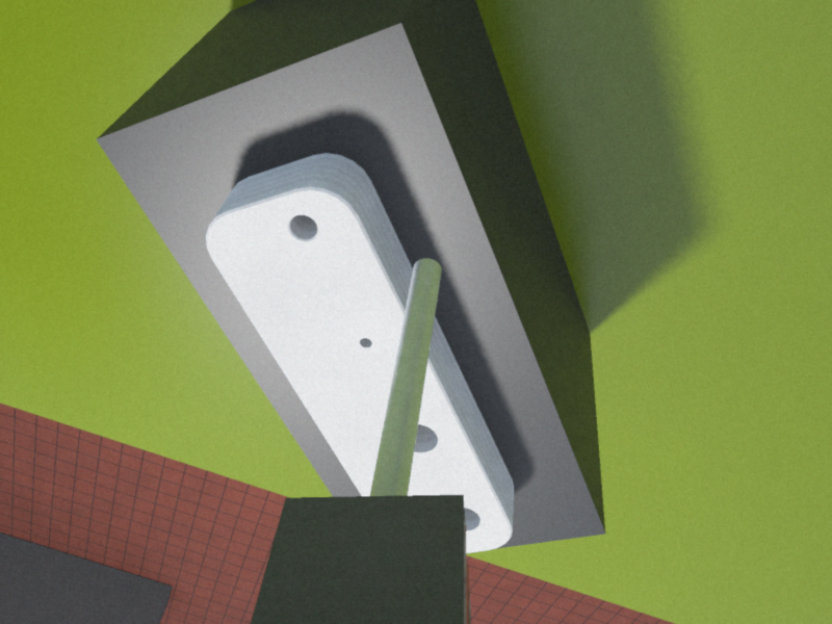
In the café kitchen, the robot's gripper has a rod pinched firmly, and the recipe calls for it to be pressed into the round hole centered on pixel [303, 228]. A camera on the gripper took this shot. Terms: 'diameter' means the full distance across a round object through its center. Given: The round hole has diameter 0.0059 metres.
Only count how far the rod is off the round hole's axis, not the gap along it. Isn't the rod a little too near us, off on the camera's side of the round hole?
Yes

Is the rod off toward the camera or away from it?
toward

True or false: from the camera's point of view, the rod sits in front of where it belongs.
True

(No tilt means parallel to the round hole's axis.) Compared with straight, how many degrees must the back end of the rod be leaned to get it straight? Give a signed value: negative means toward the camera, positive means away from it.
-5°

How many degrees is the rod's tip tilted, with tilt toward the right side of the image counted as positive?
-2°

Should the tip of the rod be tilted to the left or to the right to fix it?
The tip should be tilted to the right.

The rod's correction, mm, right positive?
-24.4 mm

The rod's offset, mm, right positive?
24.4 mm

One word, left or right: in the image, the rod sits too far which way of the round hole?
right
